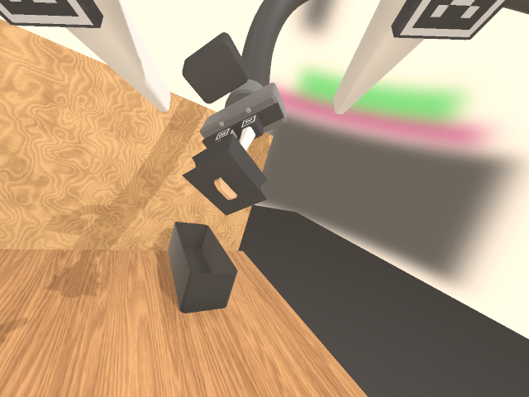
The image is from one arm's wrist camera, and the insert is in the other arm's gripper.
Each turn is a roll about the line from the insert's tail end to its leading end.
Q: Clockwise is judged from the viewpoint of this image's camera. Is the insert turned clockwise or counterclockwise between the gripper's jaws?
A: Counterclockwise
